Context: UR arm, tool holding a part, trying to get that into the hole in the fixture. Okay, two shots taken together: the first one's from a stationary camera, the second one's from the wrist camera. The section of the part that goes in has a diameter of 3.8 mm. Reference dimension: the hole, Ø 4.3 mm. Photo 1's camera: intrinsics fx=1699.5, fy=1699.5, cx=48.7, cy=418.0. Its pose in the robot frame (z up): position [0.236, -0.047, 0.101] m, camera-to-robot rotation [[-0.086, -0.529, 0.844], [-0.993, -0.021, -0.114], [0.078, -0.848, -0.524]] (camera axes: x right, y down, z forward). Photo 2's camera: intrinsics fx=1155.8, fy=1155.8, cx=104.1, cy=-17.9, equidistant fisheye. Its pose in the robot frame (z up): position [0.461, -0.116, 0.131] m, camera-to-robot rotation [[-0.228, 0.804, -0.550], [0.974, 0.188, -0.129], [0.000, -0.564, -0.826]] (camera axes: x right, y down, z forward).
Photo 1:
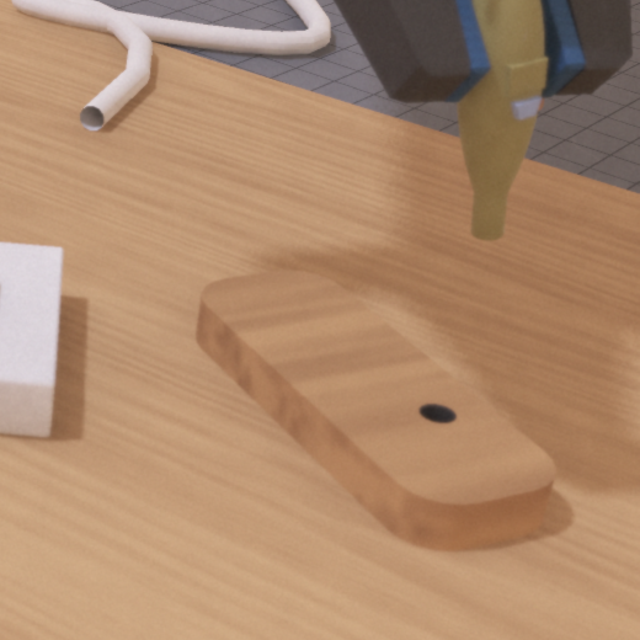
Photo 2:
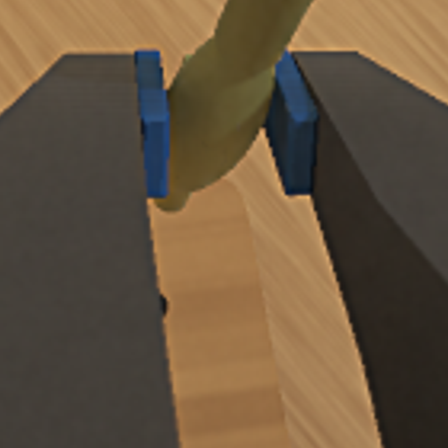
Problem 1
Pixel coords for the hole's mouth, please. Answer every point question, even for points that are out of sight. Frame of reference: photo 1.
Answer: (437, 413)

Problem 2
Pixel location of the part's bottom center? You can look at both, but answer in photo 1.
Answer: (487, 233)

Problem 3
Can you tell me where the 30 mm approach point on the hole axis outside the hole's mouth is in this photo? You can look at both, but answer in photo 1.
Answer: (487, 197)

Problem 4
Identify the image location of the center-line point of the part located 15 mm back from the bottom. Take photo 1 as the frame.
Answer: (497, 114)

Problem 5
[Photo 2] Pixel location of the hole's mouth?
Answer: (149, 306)

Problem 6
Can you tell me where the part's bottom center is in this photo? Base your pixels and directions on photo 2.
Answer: (169, 196)

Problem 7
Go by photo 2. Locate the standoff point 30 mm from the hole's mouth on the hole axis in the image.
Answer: (159, 214)

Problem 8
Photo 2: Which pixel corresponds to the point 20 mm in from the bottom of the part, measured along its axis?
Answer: (212, 113)

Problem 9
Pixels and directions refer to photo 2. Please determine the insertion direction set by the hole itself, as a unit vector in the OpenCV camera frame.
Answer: [0.00, 0.56, 0.83]

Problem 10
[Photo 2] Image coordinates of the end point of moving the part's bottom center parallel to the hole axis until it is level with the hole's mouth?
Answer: (158, 281)

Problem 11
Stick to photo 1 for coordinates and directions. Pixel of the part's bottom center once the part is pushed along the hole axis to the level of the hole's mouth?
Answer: (441, 428)

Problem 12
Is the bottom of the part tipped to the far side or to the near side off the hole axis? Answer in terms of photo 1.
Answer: Far side

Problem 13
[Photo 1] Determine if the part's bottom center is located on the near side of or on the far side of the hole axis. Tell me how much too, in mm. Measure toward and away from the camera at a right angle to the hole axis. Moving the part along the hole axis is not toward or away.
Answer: Near side, 3 mm

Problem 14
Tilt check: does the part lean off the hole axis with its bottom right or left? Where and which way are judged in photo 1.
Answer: Right

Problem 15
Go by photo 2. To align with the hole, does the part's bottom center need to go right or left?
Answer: Left

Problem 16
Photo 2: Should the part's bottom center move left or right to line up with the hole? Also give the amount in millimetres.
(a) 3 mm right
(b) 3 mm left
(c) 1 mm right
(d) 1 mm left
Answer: d
